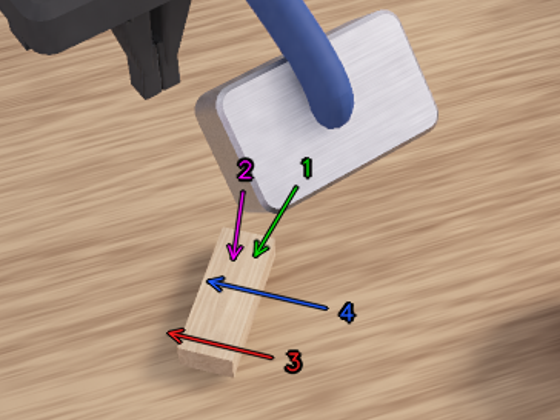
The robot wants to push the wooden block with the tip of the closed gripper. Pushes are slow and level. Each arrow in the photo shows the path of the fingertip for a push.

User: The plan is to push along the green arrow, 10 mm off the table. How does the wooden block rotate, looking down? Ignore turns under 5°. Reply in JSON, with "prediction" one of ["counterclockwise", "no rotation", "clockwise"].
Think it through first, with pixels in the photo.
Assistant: The push goes from [296, 187] to [255, 255].
In the photo, it goes mostly down.
The center of mass is at [228, 300].
The push's line passes through the center of mass.
Pushing down, through the center of mass, slides it with almost no turn.
Answer: {"prediction": "no rotation"}
